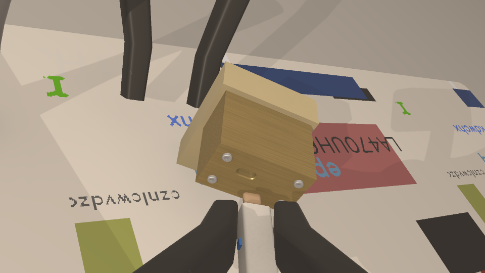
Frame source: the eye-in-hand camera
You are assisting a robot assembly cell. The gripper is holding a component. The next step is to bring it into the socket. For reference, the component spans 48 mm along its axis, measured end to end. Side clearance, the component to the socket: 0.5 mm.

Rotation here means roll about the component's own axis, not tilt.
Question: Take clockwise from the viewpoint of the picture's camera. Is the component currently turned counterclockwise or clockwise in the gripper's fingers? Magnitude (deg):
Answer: clockwise, 17.8°
